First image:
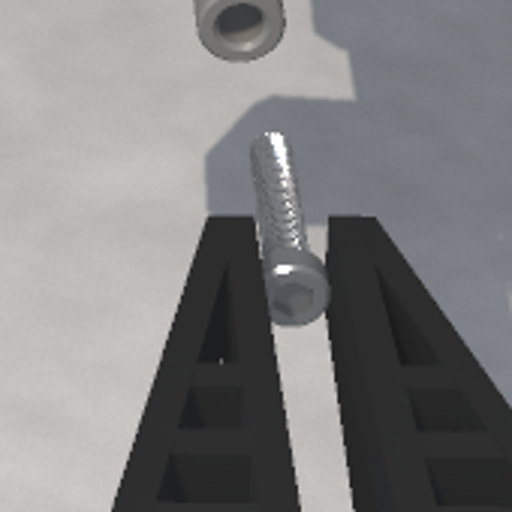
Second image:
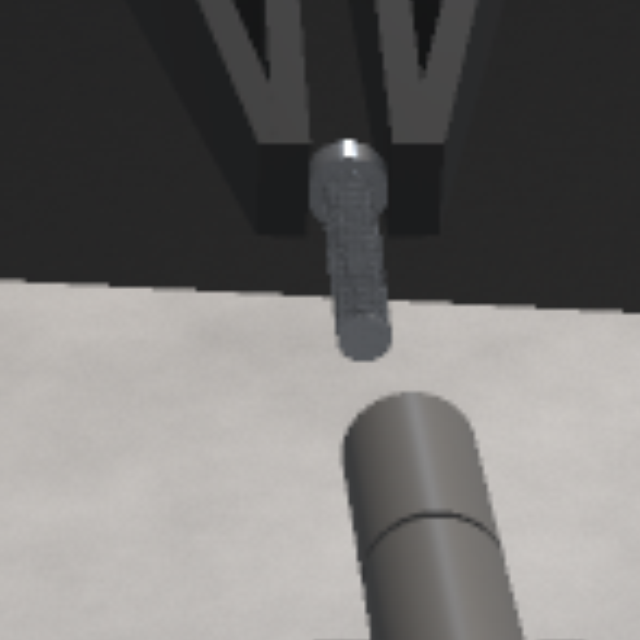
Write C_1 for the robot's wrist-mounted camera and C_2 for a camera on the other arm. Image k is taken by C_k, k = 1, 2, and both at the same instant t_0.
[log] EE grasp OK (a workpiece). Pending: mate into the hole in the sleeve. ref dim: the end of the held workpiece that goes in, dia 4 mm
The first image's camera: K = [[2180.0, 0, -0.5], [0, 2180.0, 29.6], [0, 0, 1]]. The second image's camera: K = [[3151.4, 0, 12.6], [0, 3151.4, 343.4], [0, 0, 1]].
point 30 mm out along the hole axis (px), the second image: (368, 249)
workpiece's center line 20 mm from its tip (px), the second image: (348, 198)
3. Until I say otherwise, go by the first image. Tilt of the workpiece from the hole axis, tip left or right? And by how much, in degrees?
0°
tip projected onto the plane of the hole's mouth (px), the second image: (388, 467)
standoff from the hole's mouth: 18.2 mm
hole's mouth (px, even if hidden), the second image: (408, 448)
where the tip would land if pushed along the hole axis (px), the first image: (253, 39)
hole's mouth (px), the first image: (241, 27)
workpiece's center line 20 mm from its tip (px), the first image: (288, 273)
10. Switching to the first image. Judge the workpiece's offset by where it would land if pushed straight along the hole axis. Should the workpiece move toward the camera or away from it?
toward
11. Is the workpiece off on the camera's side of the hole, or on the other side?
the other side
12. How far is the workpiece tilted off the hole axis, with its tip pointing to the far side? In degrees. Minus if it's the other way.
5
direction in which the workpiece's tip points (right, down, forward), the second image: [-0.03, 0.54, -0.84]
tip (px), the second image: (364, 340)
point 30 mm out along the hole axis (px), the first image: (269, 217)
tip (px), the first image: (270, 149)
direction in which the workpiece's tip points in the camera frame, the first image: [0.03, -0.46, 0.88]
